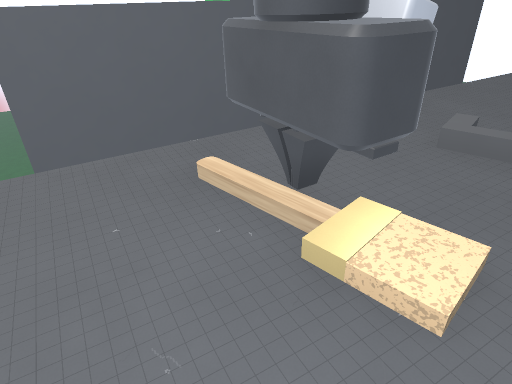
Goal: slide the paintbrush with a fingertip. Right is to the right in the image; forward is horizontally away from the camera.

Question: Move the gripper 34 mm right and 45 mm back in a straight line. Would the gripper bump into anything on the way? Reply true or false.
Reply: true
